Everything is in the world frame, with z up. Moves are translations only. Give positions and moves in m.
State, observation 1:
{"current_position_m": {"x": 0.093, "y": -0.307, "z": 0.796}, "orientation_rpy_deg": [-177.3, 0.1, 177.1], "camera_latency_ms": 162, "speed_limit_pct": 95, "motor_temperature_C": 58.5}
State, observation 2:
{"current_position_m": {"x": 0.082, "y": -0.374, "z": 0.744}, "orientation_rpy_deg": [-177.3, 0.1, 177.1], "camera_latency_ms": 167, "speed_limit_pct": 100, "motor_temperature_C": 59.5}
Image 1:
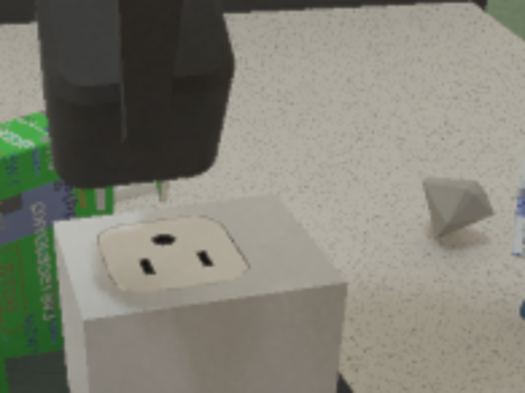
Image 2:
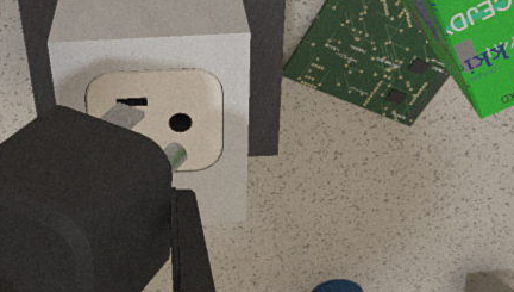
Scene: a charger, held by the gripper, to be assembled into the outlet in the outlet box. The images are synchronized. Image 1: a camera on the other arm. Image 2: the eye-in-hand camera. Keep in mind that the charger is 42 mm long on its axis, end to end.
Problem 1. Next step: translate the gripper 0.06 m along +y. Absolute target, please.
{"x": 0.082, "y": -0.314, "z": 0.744}
